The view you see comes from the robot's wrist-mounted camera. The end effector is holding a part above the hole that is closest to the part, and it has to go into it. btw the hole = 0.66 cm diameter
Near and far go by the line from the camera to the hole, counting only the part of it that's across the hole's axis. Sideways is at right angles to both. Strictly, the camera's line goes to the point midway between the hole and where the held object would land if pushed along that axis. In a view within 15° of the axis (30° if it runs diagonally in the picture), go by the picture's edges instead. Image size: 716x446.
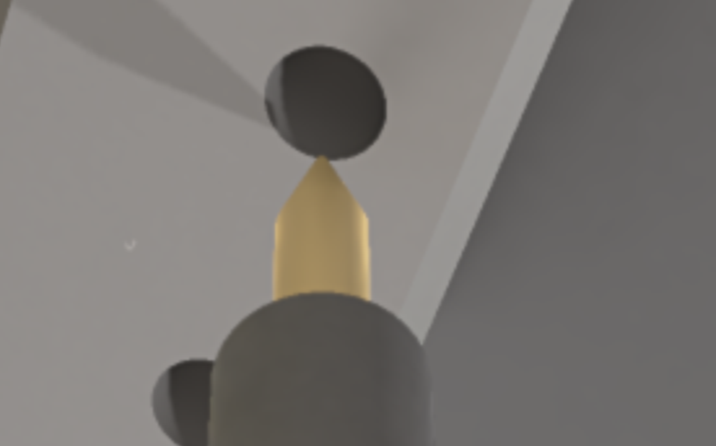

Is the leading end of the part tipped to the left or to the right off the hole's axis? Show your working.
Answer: Leading end at (321, 162)
20 mm back along its center line: (321, 366)
If it were straight, that would be at (222, 355)
The difference has a component of 93.2 px to the right
At about 21.13 px/mm, that's 93.2 / 21.13 = 4.4 mm
Its back end leans asin(4.4 / 20) = 13° that way, so its leading end points to the left
=> left
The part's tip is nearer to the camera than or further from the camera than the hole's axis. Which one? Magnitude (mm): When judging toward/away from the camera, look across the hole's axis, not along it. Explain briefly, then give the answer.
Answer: Leading end at (321, 162), hole at (325, 103)
Gap along the axis ≈ 1.3 mm
Pushed straight in, it lands at (327, 150)
Its miss has a component of 40.2 px further from the camera
Scale that way ≈ 16.59 px/mm
Offset = 40.2 / 16.59 = 2.4 mm
=> further, 2.4 mm
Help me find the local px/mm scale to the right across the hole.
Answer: 19.2
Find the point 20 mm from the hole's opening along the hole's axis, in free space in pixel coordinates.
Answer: (225, 291)
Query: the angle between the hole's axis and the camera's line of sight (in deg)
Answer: 30°
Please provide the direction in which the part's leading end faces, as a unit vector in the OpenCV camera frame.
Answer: [0.00, -0.60, 0.80]
